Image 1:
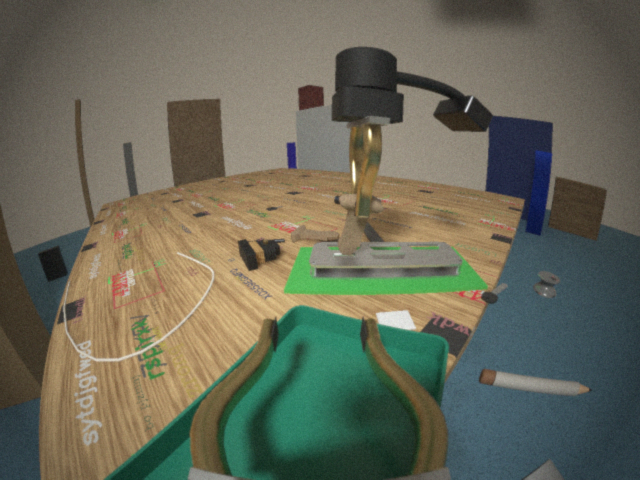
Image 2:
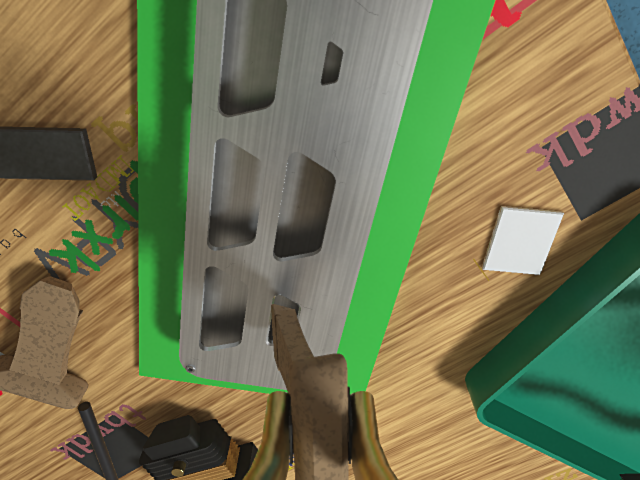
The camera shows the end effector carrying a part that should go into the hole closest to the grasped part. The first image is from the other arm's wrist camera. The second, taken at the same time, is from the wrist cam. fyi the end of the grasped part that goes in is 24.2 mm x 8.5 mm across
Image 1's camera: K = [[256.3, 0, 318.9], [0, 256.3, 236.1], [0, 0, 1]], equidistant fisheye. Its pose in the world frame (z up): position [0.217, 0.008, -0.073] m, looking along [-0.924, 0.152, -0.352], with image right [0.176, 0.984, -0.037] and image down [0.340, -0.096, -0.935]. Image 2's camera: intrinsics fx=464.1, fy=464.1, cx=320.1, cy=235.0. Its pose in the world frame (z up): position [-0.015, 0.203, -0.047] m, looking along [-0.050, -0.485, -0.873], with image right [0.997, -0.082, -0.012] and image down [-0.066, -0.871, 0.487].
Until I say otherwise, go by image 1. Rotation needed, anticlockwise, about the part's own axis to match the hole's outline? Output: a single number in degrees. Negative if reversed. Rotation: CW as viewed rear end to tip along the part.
-11
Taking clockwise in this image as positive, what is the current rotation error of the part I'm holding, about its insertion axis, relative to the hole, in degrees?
-11°
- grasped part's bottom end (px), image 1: (346, 253)
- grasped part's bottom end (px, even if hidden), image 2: (279, 320)
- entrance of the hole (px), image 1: (344, 255)
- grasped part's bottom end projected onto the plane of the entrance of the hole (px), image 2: (279, 317)
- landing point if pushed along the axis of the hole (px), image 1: (346, 255)
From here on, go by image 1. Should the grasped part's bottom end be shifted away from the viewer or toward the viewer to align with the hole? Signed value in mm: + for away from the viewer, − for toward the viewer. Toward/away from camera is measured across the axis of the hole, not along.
-1.9
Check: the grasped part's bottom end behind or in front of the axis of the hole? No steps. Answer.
behind
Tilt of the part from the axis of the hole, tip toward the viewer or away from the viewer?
away
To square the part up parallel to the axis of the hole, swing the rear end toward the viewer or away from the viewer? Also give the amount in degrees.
13° away
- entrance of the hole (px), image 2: (283, 322)
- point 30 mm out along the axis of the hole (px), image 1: (344, 231)
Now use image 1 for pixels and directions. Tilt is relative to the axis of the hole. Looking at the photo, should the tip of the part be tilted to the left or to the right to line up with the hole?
To the right.
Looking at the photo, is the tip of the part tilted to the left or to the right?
To the left.
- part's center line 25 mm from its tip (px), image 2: (291, 352)
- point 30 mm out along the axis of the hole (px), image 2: (276, 376)
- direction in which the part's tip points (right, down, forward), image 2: [-0.25, -0.29, 0.92]
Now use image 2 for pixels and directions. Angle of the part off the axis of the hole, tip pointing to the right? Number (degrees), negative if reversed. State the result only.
-14
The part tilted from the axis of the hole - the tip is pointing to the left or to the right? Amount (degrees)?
14° left
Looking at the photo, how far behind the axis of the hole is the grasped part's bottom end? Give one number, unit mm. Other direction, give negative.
-2.3
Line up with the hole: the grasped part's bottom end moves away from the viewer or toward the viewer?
away
